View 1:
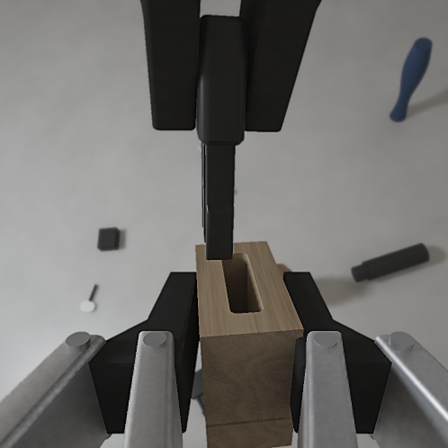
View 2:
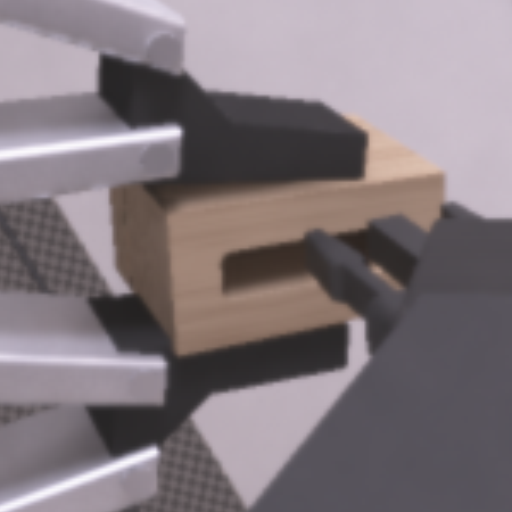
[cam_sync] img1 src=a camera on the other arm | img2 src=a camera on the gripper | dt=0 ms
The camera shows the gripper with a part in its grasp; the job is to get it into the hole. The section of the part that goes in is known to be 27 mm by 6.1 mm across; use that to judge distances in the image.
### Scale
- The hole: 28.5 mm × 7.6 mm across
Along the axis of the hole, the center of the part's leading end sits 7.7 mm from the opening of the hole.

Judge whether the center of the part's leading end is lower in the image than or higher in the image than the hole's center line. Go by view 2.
higher
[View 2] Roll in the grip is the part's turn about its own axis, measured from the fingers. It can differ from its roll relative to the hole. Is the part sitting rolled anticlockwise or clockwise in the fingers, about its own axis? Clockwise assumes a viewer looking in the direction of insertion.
clockwise
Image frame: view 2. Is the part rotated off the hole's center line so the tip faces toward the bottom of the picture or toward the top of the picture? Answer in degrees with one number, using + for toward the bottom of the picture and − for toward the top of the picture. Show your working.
Tip at (383, 234)
10 mm back along its center line: (414, 258)
If it were straight, that would be at (410, 256)
The difference has a component of 2.9 px toward the bottom of the picture
At about 6.6 px/mm, that's 2.9 / 6.6 = 0.4 mm
Its rear end leans asin(0.4 / 10) = 2° that way, so its tip points toward the top of the picture
Final answer: -2
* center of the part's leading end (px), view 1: (215, 240)
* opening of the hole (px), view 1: (239, 279)
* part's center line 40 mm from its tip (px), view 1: (216, 64)
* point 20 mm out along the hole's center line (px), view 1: (239, 203)
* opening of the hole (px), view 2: (316, 260)
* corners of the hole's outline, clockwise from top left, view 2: (220, 253), (404, 221), (405, 267), (222, 302)
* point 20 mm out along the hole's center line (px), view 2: (367, 308)
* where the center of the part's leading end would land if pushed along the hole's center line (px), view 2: (363, 219)
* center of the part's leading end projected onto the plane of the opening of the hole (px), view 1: (216, 266)
